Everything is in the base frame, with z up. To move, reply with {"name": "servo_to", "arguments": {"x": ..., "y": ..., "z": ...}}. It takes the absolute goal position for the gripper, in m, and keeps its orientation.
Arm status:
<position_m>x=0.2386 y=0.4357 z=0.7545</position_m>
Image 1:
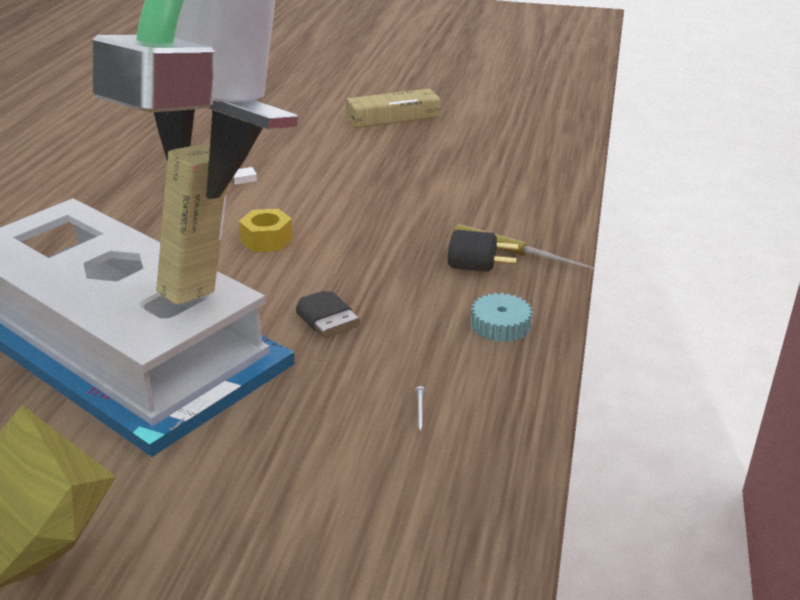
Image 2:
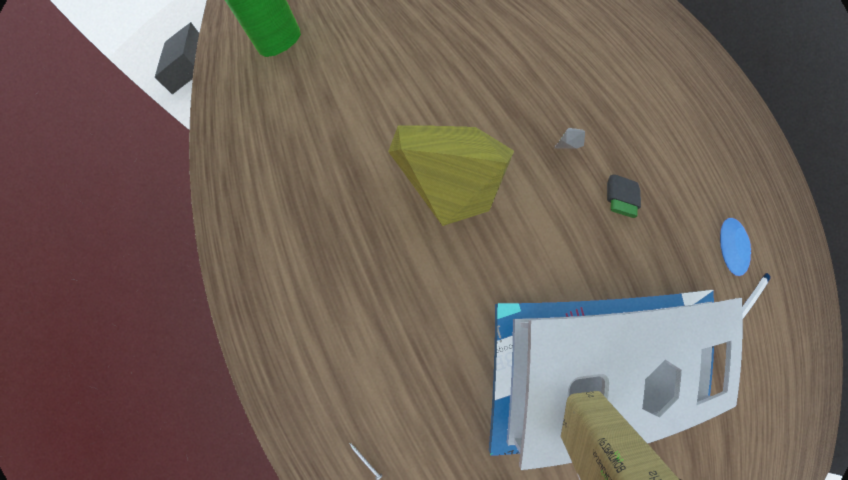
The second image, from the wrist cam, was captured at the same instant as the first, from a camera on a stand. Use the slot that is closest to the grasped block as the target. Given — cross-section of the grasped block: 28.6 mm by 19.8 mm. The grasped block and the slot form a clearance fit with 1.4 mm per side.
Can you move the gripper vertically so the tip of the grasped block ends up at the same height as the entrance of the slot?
{"name": "servo_to", "arguments": {"x": 0.2386, "y": 0.4357, "z": 0.7473}}
